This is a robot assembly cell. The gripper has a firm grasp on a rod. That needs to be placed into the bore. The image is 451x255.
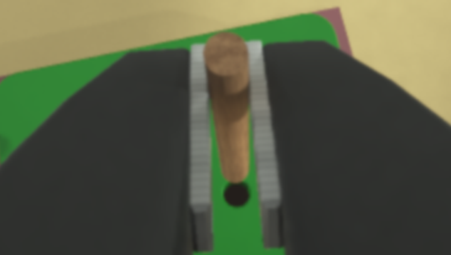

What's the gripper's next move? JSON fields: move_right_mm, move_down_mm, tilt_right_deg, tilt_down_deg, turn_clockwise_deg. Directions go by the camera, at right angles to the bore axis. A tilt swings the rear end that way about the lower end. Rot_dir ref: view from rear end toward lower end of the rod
{"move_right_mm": 0.0, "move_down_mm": -0.1, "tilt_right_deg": 0, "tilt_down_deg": 0, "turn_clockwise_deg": 0}
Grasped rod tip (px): (234, 168)
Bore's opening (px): (236, 193)
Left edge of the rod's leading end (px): (221, 168)
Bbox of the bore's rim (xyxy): [222, 179, 249, 206]
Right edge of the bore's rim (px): (249, 192)
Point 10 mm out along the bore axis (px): (235, 184)
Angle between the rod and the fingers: 48°
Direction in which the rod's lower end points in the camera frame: [0.05, 0.41, 0.91]
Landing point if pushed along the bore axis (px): (236, 193)
